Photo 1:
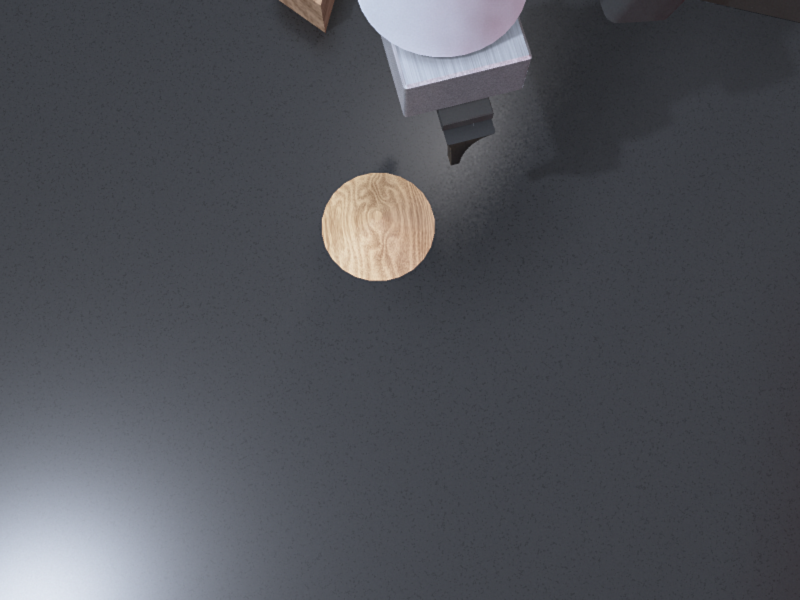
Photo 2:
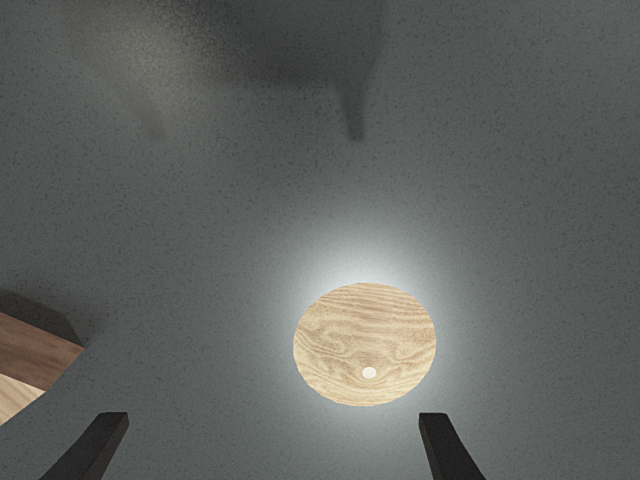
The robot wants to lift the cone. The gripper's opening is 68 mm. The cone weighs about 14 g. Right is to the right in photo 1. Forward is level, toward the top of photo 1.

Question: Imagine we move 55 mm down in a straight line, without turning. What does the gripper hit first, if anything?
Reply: Nothing
